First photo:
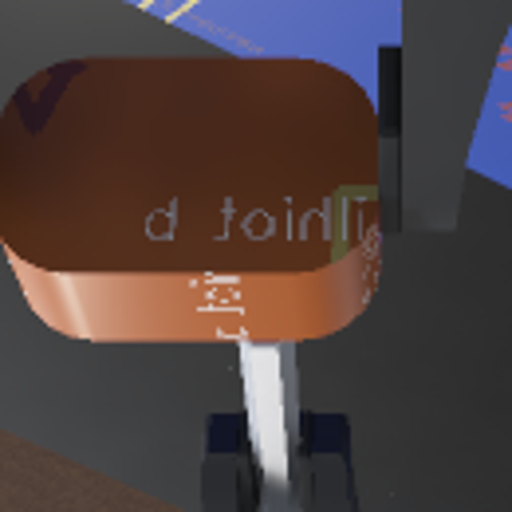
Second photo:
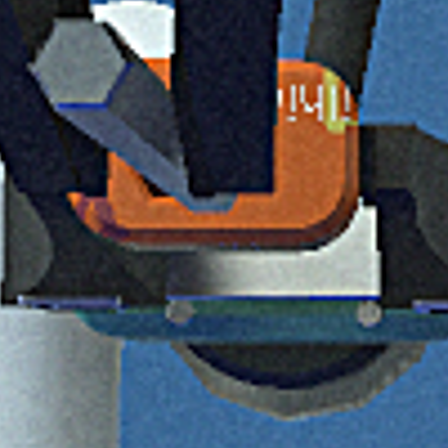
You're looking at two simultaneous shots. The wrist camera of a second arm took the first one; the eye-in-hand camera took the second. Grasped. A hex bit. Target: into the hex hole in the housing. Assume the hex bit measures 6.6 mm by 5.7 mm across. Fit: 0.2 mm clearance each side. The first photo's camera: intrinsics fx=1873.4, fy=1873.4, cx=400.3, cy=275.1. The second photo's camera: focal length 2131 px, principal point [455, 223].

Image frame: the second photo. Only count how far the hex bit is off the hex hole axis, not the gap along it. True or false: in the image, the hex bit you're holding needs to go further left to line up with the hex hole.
True
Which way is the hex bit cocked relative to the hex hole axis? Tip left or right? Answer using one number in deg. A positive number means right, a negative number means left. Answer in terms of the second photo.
+2
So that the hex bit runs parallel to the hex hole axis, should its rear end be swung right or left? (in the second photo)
Right
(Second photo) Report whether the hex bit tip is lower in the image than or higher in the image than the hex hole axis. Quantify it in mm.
5.4 mm lower
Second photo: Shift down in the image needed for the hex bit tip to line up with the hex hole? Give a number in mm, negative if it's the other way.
-5.4
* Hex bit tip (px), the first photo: [265, 324]
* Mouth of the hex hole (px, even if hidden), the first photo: [150, 219]
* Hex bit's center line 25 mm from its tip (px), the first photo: [272, 402]
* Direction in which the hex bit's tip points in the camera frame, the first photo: [0.03, -0.42, -0.91]
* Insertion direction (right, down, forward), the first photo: [0.00, -0.42, -0.91]
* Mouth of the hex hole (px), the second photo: [167, 170]
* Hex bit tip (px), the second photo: [211, 184]
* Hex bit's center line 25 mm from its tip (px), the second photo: [179, 154]
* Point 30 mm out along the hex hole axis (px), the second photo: [136, 138]
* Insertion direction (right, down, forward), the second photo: [-0.03, 0.08, 1.00]
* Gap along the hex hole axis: 37.8 mm
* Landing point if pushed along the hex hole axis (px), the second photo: [238, 217]
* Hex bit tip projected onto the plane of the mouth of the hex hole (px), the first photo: [239, 170]
